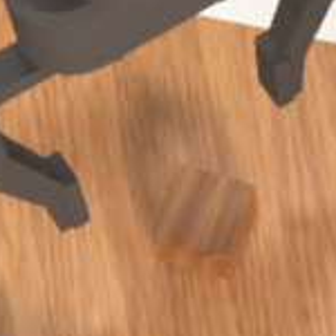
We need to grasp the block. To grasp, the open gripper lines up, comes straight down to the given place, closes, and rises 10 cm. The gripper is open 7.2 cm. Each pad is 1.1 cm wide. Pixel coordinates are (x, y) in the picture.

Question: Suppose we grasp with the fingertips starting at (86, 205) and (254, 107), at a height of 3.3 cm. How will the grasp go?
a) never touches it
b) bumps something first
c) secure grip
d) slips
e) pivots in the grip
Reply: a
